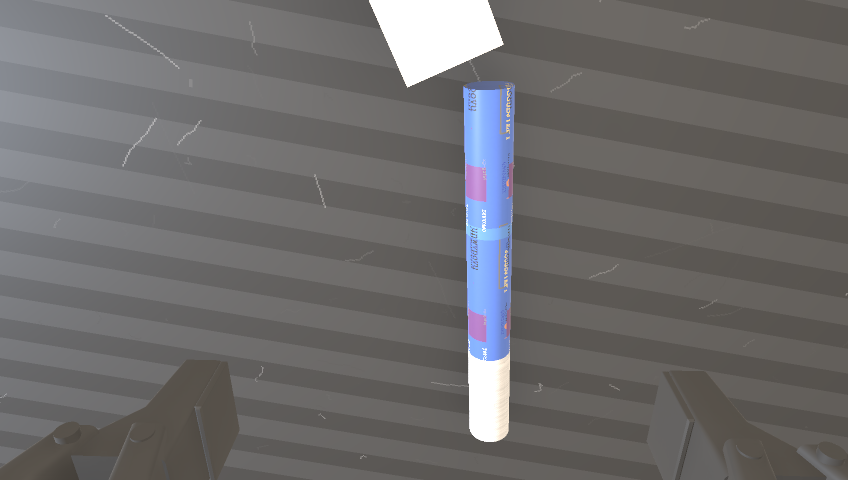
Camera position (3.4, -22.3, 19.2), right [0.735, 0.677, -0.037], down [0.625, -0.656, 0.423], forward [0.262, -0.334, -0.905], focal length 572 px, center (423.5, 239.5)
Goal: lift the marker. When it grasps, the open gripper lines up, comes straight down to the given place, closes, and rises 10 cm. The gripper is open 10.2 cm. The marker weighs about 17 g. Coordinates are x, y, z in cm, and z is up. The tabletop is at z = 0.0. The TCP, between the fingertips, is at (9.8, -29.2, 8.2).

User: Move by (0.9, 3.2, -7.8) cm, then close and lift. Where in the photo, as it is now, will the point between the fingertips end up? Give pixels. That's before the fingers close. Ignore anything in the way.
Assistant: (524, 214)

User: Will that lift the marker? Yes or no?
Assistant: Yes

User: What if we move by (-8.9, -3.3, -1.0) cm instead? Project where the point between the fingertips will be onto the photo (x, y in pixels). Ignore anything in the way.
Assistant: (74, 241)

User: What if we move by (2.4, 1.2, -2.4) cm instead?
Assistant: (532, 367)

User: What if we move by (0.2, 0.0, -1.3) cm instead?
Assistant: (446, 371)
